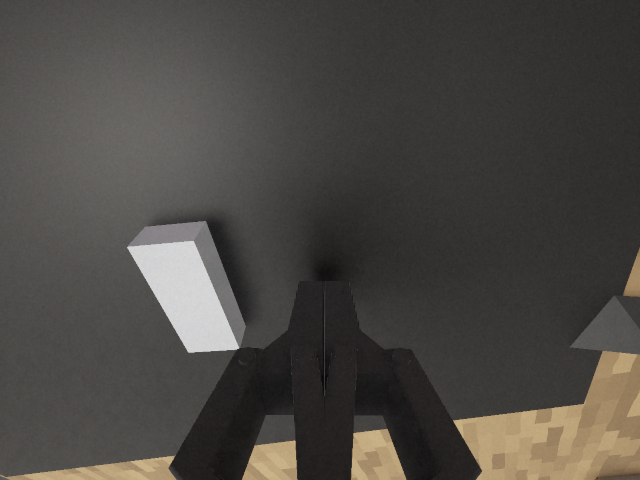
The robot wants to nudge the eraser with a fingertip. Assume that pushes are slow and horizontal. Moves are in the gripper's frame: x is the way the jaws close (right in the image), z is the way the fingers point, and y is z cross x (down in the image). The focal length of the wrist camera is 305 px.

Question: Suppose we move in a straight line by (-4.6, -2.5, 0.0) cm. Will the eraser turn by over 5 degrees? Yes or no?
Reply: Yes
